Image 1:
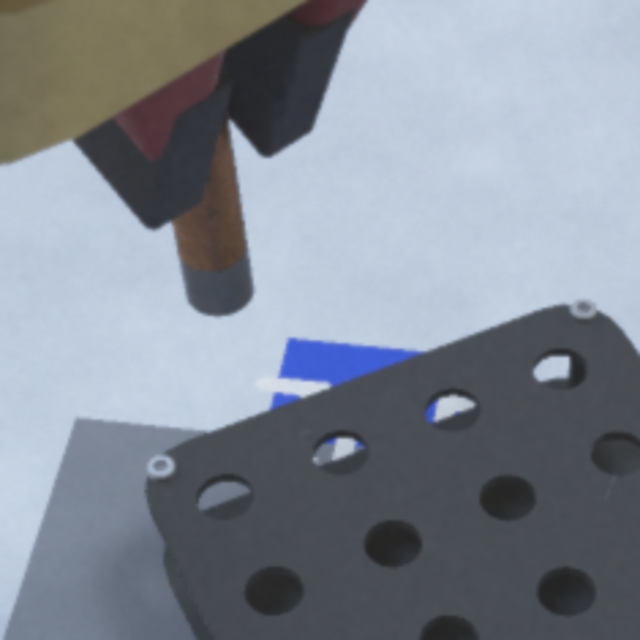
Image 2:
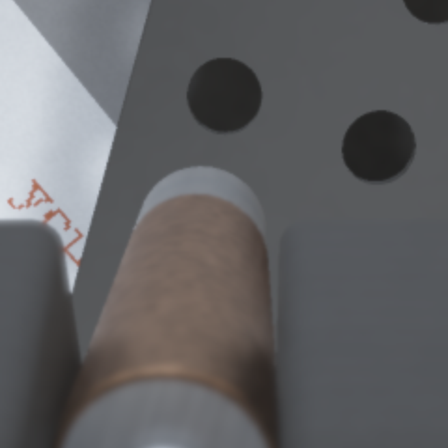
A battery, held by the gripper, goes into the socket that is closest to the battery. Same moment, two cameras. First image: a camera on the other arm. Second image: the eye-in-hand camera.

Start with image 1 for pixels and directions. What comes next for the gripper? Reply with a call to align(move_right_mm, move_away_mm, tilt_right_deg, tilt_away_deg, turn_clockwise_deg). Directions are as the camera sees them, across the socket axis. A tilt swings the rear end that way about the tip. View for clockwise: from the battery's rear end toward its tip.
align(0.2, -0.4, 0, 0, 0)
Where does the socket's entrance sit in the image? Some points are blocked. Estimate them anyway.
(274, 590)
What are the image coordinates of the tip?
(220, 293)
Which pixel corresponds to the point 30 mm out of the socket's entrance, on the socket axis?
(257, 495)
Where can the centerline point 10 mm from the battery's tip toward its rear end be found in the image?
(212, 246)
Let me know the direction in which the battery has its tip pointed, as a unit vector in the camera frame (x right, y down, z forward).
[-0.01, 0.54, 0.84]
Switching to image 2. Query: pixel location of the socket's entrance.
(224, 96)
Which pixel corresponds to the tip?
(202, 229)
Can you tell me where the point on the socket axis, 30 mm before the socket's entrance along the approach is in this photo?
(219, 130)
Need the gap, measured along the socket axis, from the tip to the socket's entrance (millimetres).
81
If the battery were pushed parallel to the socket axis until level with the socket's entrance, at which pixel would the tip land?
(224, 93)
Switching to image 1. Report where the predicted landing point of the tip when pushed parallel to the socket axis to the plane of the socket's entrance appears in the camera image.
(272, 589)
